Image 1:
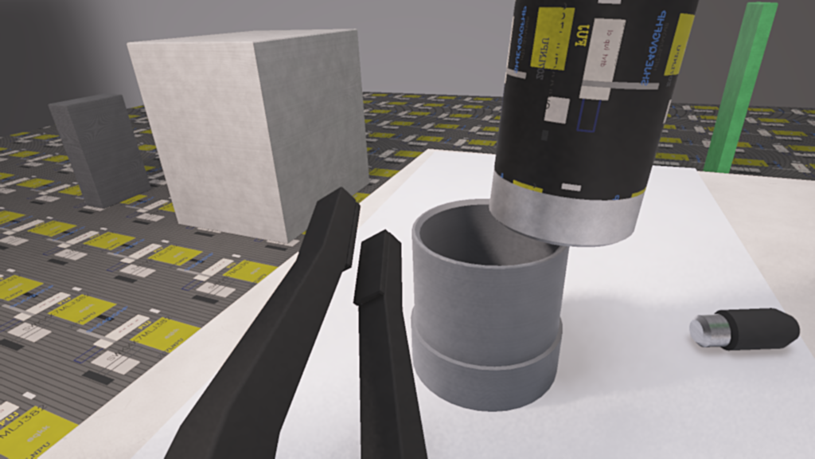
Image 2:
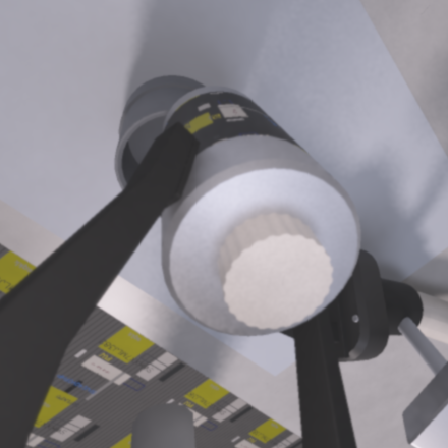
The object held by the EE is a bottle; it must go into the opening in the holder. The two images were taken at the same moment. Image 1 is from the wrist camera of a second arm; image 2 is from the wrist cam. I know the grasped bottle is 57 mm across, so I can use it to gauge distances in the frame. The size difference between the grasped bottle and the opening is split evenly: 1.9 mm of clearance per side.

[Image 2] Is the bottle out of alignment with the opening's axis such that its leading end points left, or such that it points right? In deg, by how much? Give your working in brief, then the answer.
Leading end at [216, 139]
50 mm back along its center line: [230, 170]
If it were straight, that would be at [228, 179]
The difference has a component of 2.9 px right
At about 2.31 px/mm, that's 2.9 / 2.31 = 1.3 mm
Its tail end leans asin(1.3 / 50) = 1° that way, so its leading end points left
Answer: left, 1°
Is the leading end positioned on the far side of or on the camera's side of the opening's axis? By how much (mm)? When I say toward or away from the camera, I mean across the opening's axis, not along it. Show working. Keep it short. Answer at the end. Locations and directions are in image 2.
Image 2: leading end at [216, 139], opening at [179, 168]
Image 1: leading end at [558, 218], opening at [489, 227]
Let g be the gap along the axis, d the offset away from image 2's camera, and s the offset to the right in image 2
s ≈ 22.4 mm
In image 2 it looks -14.6 mm out along the axis: 0.4 g + 0.91 d - 0.11 s = -14.6
In image 1 it looks 5.1 mm out along the axis: 0.9 g - 0.31 d - 0.3 s = 5.1
Solving: g = 7.4 mm, d = -16.6 mm
Answer: camera's side, 16.6 mm
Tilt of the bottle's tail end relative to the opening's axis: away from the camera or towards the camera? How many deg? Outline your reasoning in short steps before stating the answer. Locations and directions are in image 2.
If it were straight, the bottle would be seen about 21° from end-on
It's seen about 16° from end-on
Its tail end leans 21 - 16 = 5° towards the camera, so its leading end points away from the camera
Answer: towards, 5°
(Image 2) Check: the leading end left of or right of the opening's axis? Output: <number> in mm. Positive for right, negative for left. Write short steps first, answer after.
Leading end at [216, 139], opening at [179, 168]
Gap along the axis ≈ 7.5 mm
Pushed straight in, it lands at [215, 135]
Its miss has a component of 41.1 px right
Scale that way ≈ 1.83 px/mm
Offset = 41.1 / 1.83 = 22.5 mm
Answer: 22.5
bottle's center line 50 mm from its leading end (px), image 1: [583, 92]
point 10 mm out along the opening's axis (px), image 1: [490, 206]
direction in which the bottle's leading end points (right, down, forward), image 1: [-0.05, 0.91, 0.42]
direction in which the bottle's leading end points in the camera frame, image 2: [-0.28, -0.42, 0.86]
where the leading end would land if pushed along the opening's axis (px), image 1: [556, 234]
